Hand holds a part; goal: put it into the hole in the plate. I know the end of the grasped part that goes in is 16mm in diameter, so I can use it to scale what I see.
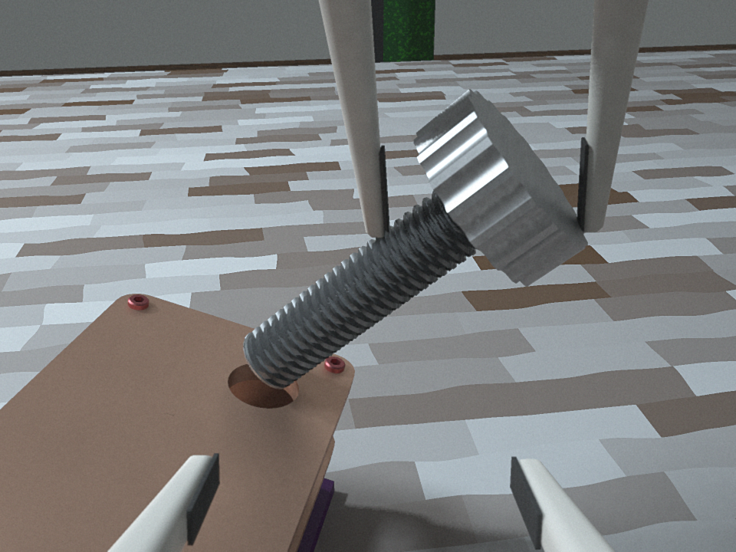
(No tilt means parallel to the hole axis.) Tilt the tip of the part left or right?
Right
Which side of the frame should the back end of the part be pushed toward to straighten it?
Left
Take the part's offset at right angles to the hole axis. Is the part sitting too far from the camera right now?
Yes
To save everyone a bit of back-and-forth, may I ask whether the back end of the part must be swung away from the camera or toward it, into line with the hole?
Away
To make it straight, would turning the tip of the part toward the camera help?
Yes
